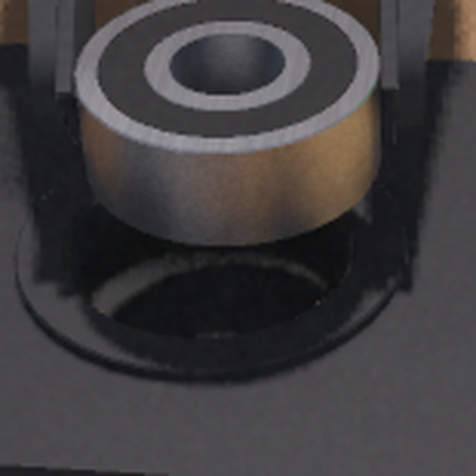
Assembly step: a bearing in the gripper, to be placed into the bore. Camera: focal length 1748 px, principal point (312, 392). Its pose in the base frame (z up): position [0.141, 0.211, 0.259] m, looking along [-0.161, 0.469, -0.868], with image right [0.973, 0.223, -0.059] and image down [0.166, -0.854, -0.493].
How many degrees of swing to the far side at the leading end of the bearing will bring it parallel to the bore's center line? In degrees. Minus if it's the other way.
0

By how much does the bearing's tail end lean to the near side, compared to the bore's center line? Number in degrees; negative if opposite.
0

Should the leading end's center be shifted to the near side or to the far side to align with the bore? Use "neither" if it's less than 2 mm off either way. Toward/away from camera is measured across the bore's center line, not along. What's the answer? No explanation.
neither

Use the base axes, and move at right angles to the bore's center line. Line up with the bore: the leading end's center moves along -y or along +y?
-y

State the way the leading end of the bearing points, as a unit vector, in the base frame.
[0.04, -0.31, -0.95]

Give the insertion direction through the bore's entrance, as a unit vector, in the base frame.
[0.04, -0.31, -0.95]

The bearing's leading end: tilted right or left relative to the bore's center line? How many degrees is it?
0°

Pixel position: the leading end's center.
(233, 155)

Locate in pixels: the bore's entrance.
(210, 240)

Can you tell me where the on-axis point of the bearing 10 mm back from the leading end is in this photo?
(229, 95)

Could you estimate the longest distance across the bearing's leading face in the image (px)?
294

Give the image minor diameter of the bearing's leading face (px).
169

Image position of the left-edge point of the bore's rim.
(67, 250)

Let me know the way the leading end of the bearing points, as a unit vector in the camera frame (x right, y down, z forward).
[0.03, 0.74, 0.68]

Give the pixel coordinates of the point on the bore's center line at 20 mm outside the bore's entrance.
(201, 127)

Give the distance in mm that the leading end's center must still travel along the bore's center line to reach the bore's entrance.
14.8 mm

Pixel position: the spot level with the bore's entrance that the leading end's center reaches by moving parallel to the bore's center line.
(239, 238)

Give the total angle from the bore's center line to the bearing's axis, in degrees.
0
